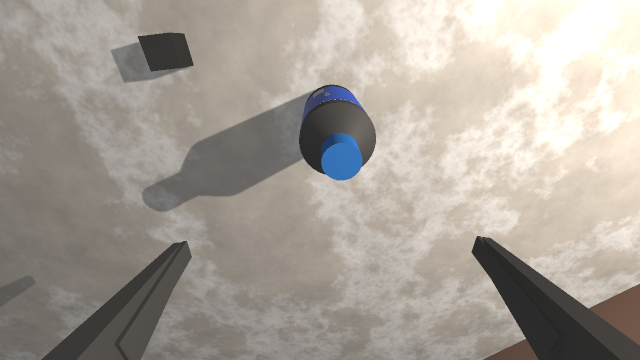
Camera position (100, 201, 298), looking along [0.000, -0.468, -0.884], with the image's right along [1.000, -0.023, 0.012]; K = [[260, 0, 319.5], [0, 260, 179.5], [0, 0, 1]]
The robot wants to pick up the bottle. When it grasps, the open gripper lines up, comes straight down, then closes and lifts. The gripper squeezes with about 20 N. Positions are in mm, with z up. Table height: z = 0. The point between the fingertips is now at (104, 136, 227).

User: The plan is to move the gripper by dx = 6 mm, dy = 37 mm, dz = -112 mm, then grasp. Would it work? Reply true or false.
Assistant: false

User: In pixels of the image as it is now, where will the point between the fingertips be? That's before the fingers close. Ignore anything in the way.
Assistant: (332, 88)
